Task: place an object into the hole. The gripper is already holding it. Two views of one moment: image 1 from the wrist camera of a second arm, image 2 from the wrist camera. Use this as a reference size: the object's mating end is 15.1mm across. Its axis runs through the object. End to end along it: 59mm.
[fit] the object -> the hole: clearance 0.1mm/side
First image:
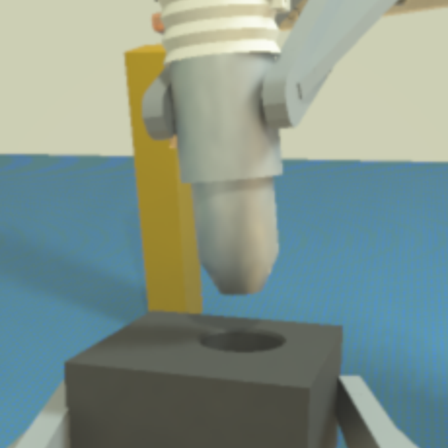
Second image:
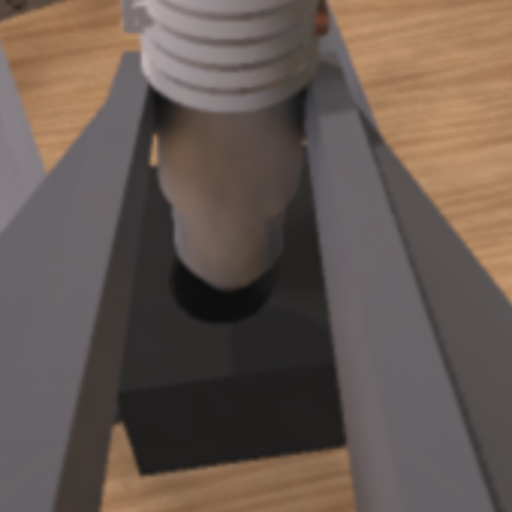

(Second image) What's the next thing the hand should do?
Tilt the object's rear end 6° to the left, pivoting on its tip. Shift the object 1.0 mm to the left and 4.2 mm further from the camera. Then guide it straight in.
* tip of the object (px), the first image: (241,290)
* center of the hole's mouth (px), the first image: (241,339)
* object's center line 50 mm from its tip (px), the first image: (217,12)
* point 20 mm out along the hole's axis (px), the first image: (243,232)
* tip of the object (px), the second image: (229,265)
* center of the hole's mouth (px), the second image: (224,275)
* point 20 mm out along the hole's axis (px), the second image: (210,192)
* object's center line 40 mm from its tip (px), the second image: (230,66)
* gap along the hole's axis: 8.3 mm
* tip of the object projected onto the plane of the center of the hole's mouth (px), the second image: (235,298)
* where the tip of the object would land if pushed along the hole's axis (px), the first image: (240,333)
